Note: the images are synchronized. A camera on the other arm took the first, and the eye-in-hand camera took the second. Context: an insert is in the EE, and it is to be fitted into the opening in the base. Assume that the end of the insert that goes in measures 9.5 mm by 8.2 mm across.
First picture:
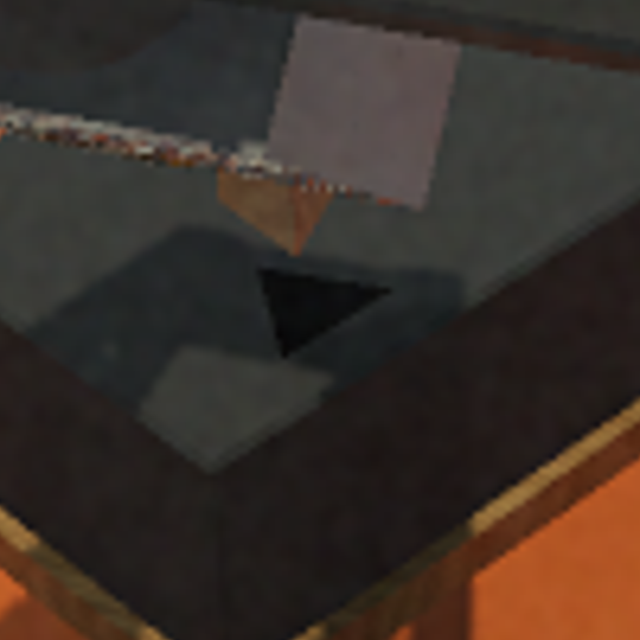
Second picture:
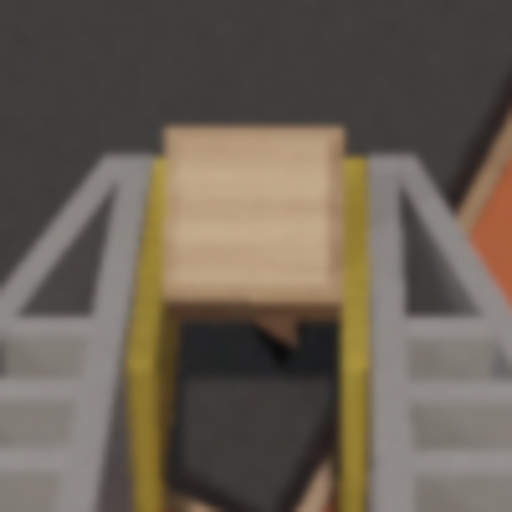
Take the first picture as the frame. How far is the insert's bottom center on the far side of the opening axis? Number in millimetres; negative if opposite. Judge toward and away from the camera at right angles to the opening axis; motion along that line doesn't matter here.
-1.1
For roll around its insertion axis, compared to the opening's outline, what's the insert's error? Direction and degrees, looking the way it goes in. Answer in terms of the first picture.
Counterclockwise 28°
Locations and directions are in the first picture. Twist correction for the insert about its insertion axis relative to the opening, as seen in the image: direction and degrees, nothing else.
clockwise 28°
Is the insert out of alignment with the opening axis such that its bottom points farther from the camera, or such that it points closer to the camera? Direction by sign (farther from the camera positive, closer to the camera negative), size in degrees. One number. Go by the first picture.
0
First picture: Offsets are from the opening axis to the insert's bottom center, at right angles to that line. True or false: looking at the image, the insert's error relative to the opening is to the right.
False
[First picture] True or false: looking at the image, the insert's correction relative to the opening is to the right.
True
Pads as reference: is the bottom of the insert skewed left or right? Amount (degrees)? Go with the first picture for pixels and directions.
Hard to tell from this view: somewhere between 39° left and 15° right. A closer look or another angle would help.
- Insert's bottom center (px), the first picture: [285, 213]
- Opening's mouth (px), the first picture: [311, 304]
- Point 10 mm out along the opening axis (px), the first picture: [305, 205]
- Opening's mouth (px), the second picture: [278, 295]
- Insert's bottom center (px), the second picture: [263, 289]
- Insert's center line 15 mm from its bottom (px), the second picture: [258, 249]
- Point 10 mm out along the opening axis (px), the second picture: [276, 270]
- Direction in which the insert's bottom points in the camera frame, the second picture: [-0.02, 0.22, 0.98]
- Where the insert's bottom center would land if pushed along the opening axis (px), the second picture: [266, 314]
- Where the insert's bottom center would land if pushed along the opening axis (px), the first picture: [291, 315]
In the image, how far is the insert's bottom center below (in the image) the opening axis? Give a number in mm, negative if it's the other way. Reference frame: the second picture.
+1.7
